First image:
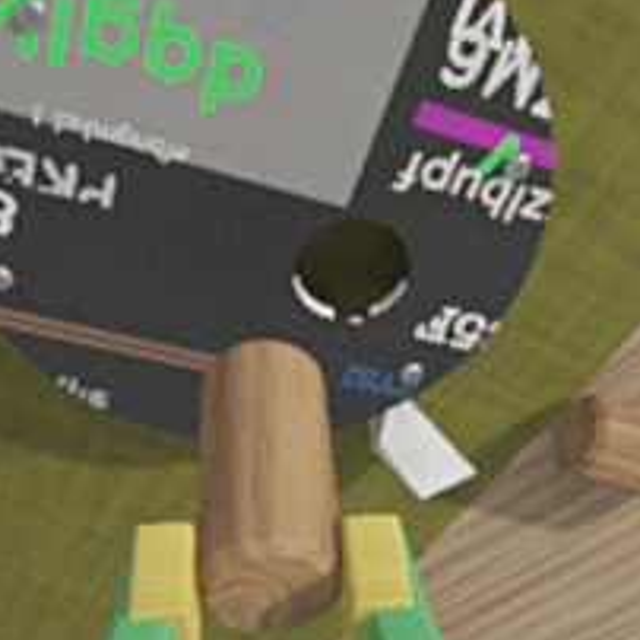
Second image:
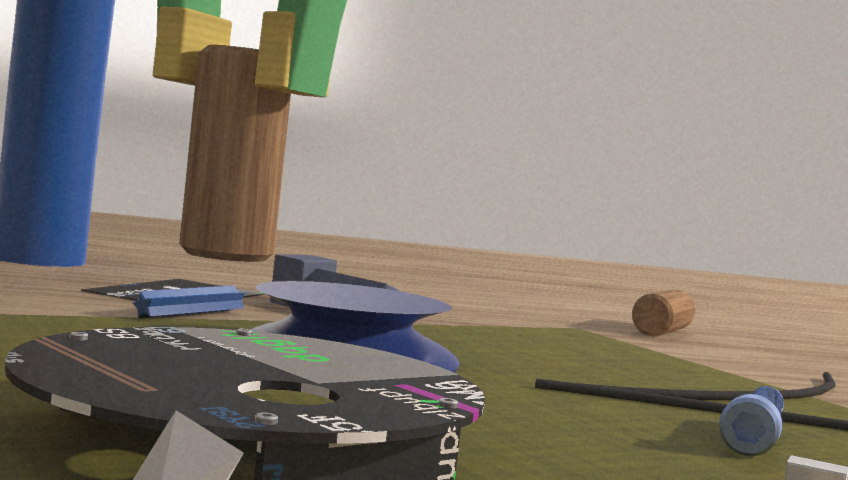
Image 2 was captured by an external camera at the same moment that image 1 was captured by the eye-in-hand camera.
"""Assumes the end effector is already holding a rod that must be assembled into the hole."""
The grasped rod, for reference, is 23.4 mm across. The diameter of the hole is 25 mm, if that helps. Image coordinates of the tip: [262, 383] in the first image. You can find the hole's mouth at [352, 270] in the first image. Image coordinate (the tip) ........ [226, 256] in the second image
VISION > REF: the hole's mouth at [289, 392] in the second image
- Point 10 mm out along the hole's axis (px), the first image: [356, 297]
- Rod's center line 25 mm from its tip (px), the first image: [266, 476]
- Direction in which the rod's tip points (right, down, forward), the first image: [-0.08, -0.71, 0.70]
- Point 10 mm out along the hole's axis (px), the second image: [293, 352]
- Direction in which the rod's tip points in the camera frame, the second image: [-0.11, 0.99, 0.07]
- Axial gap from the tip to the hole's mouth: 30.9 mm
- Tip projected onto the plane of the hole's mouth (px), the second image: [213, 378]
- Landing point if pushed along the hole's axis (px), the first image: [259, 291]

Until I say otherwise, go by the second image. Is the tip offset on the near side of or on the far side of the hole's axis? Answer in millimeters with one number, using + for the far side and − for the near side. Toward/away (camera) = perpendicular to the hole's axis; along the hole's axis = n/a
8.5

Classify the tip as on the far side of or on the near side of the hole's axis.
Far side
